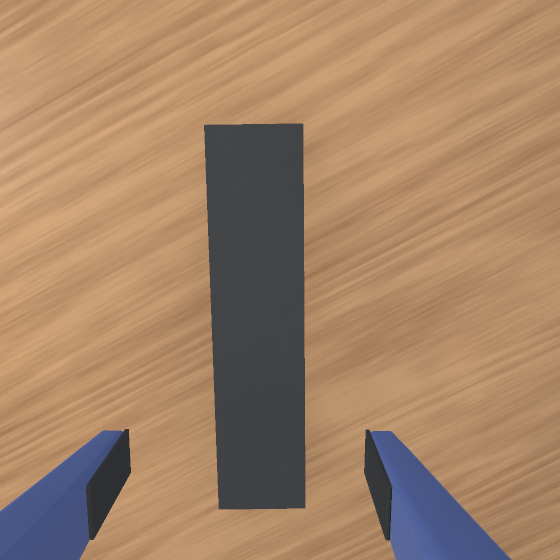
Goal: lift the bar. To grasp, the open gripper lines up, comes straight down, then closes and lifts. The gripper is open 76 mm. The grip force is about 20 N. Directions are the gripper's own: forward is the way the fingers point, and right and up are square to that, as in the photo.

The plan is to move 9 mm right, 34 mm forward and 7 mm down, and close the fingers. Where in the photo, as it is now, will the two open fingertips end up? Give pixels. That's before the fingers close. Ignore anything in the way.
(181, 423) and (372, 423)

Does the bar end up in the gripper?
No.
